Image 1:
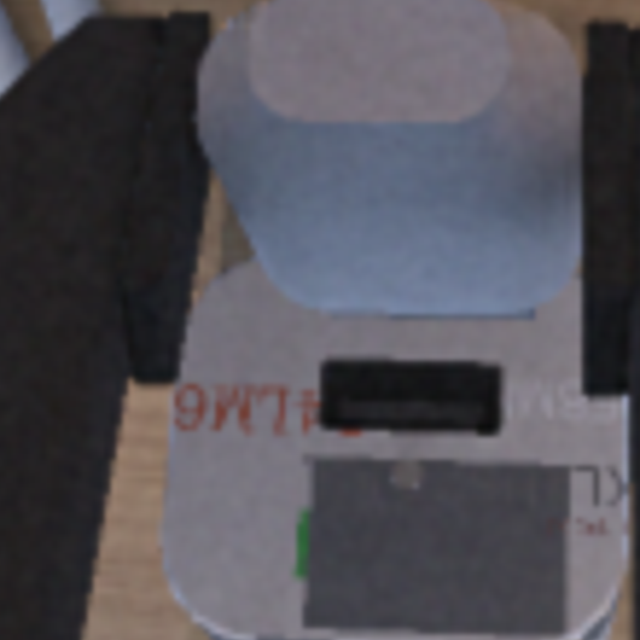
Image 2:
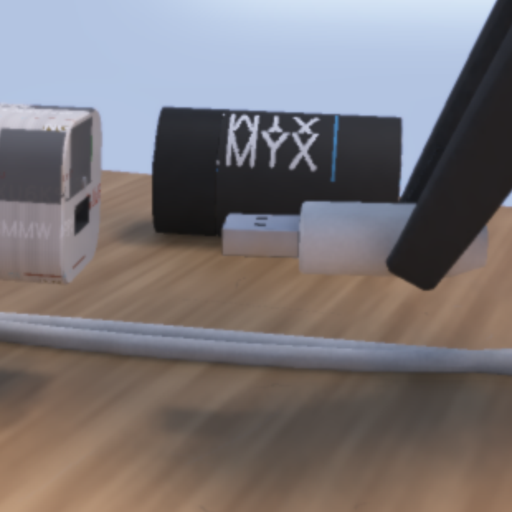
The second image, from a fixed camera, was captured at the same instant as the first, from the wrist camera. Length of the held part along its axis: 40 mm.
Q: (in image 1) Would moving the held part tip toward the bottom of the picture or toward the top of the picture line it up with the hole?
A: down

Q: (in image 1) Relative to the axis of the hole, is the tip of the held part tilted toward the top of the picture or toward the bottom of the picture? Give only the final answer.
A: up

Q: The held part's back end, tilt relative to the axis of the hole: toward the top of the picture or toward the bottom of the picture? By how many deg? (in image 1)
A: 1.6° down

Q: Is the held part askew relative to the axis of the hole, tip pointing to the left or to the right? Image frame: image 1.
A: right

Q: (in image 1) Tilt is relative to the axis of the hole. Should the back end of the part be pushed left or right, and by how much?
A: Right, 1.6°

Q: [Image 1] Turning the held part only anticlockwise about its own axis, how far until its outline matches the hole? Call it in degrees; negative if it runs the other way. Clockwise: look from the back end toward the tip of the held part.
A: -0.3
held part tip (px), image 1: (433, 282)
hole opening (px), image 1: (411, 396)
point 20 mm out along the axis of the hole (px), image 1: (397, 318)
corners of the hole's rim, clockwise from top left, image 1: (321, 356), (504, 362), (501, 435), (317, 429)
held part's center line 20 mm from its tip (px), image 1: (409, 185)
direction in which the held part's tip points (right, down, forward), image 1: [0.05, 0.38, 0.92]
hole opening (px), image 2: (82, 214)
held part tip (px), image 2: (224, 234)
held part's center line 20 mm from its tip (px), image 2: (352, 238)
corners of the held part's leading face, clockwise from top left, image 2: (228, 213), (227, 240), (221, 256), (221, 227)
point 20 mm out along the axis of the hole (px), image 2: (203, 222)
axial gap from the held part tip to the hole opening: 23.7 mm
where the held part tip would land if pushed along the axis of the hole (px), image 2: (79, 224)
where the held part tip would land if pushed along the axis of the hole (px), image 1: (445, 379)

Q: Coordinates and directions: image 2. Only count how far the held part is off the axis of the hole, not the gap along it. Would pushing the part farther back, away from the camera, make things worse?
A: No
